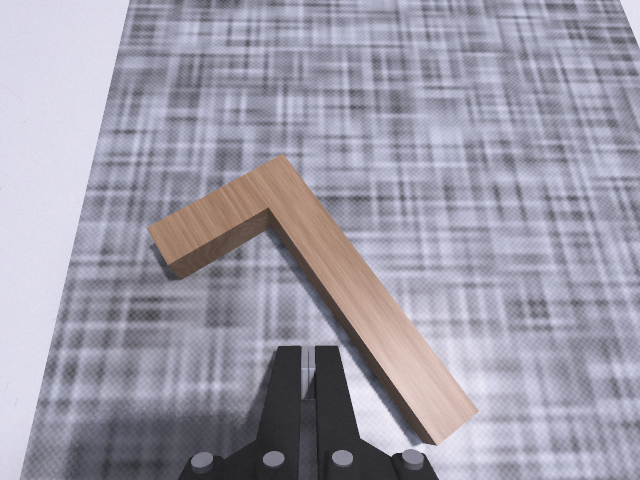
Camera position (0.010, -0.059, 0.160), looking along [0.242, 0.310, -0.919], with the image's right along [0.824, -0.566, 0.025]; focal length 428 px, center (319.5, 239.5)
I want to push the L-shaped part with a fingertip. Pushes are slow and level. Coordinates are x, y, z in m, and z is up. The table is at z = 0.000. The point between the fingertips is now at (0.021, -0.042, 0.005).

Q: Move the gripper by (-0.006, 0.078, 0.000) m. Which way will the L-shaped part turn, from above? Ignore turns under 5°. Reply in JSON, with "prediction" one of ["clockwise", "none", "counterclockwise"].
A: {"prediction": "clockwise"}
